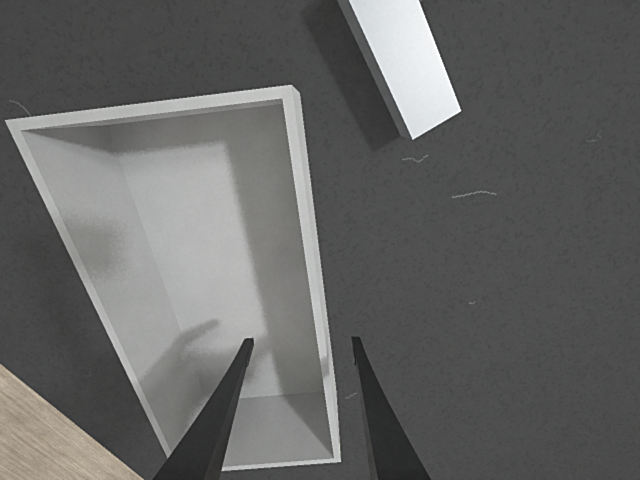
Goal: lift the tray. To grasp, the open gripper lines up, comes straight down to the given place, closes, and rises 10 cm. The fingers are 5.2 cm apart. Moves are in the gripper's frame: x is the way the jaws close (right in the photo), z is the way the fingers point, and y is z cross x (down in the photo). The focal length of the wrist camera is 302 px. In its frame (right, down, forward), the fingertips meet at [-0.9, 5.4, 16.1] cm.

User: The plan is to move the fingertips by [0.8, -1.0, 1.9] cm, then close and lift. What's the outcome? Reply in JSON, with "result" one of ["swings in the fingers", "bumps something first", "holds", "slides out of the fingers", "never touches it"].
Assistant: {"result": "holds"}

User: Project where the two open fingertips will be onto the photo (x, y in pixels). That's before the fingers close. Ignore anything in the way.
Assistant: [272, 304] and [362, 303]

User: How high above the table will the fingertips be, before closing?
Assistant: 2.9 cm
